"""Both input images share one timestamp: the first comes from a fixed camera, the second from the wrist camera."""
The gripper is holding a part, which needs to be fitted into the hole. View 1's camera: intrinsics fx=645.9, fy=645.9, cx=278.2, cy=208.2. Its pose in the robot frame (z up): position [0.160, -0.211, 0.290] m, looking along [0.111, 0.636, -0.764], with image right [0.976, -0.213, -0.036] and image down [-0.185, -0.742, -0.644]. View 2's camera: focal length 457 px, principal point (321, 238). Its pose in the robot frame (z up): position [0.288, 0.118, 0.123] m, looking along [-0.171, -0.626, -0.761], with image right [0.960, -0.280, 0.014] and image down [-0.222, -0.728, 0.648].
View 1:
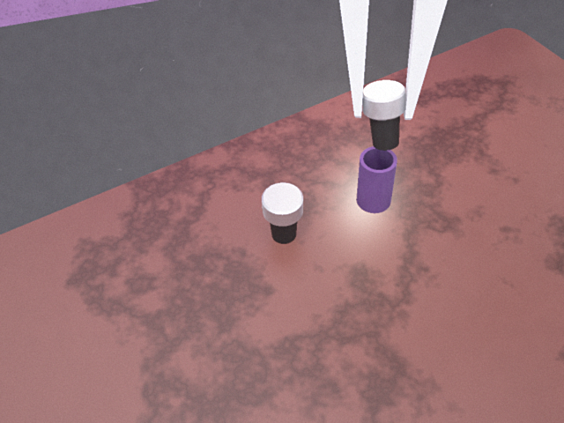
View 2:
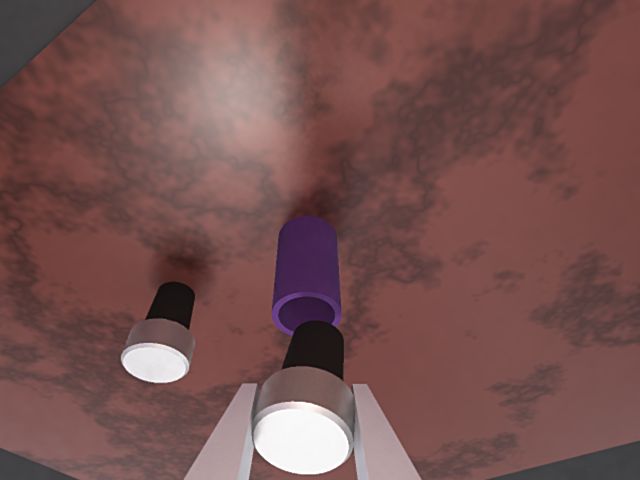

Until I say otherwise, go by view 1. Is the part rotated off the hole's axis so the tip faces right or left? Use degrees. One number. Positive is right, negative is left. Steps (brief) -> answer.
Tip at (385, 143)
30 mm back along its center line: (383, 92)
If it were straight, that would be at (391, 99)
The difference has a component of 8.8 px left
At about 2.02 px/mm, that's 8.8 / 2.02 = 4.4 mm
Its tail end leans asin(4.4 / 30) = 8° that way, so its tip points right
Final answer: 8
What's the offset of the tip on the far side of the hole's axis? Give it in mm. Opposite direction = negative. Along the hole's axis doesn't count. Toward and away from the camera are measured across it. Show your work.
View 1: tip at (385, 143), hole at (378, 159)
View 2: tip at (318, 341), hole at (306, 315)
Let g be the gap along the axis, d the offset away from view 1's camera, and s the offset to the right in view 1
s ≈ 3.0 mm
In view 1 it looks 8.7 mm out along the axis: 0.7 g + 0.71 d = 8.7
In view 2 it looks 6.6 mm out along the axis: 0.77 g - 0.64 d + 0.06 s = 6.6
Solving: g = 10.2 mm, d = 2.2 mm
Final answer: 2.2
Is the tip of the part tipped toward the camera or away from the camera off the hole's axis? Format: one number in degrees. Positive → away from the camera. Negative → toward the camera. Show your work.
Tip at (385, 143)
30 mm back along its center line: (383, 92)
If it were straight, that would be at (391, 99)
The difference has a component of 7.5 px away from the camera
At about 1.3 px/mm, that's 7.5 / 1.3 = 5.8 mm
Its tail end leans asin(5.8 / 30) = 11° that way, so its tip points toward the camera
Final answer: -11
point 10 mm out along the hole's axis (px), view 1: (379, 145)
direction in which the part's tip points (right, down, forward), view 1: [0.14, 0.79, 0.60]
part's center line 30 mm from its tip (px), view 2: (301, 436)
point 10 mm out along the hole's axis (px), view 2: (306, 344)
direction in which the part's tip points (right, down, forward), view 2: [0.11, -0.47, 0.88]
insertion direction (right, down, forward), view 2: [-0.01, -0.65, 0.76]
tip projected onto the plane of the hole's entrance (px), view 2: (317, 311)
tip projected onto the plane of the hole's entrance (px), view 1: (384, 156)
